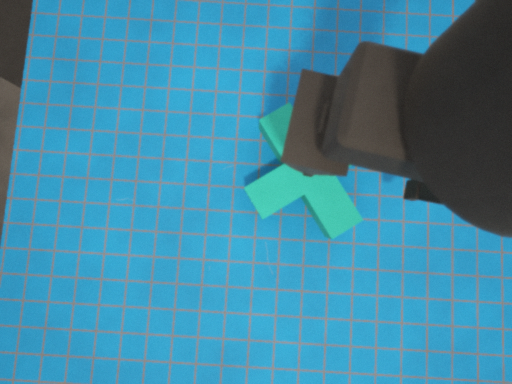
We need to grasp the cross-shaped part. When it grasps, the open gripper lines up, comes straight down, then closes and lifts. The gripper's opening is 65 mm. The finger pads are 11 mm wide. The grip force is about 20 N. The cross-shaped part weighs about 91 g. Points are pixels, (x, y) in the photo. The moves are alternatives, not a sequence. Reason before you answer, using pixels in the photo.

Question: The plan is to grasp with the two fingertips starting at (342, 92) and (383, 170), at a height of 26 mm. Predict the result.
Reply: Way in: clear.
Between the pads: nothing. They close 5 mm short of it.
Answer: The fingers miss it, and close on air.

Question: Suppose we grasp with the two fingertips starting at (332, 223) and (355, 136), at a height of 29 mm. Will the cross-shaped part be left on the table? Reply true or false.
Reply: Way in: clear.
Between the pads: nothing. They close 7 mm short of it.
Answer: true

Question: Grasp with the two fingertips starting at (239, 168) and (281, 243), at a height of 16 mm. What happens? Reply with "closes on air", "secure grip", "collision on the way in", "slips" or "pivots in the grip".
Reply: Way in: clear.
The fingers overlap it by 6 mm from their tips.
Width at the pads: 27 mm
Once gripped, the pads press on it head-on.
Weight: about 91 g
Center of mass: (307, 171), 46 mm horizontally from the middle of where it's gripped
The pads can hold that.
Answer: secure grip

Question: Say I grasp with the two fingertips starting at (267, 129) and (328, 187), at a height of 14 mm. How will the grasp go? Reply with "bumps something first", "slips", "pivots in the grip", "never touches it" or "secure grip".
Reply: Way in: a finger hits the cross-shaped part at (260, 122).
Answer: bumps something first

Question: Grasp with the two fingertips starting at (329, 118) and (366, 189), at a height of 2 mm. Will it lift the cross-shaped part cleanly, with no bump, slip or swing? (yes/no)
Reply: Way in: clear.
The fingers overlap it by 19 mm from their tips.
Width at the pads: 27 mm
Once gripped, the pads press on it head-on.
Weight: about 91 g
Center of mass: (307, 171), 39 mm horizontally from the middle of where it's gripped
The pads can hold that.
Answer: yes
